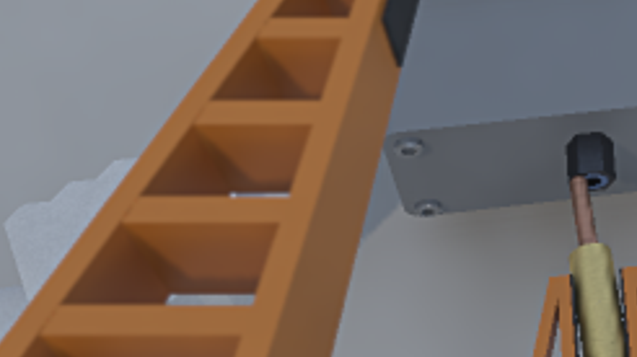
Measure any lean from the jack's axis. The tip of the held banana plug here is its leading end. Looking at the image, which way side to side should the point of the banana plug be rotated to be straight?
Right
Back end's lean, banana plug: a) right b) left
a
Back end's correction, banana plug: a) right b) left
b
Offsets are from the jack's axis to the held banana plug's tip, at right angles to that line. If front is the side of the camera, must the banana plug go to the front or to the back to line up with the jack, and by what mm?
To the back, 2.2 mm.
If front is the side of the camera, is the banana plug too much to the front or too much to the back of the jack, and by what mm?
Too much to the front, 2.2 mm.
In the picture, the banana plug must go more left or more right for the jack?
More right
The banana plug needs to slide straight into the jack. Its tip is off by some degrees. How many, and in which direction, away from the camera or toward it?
5.4 degrees, away from the camera.
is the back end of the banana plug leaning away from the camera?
no
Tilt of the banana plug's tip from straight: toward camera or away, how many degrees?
Away, 5.4°
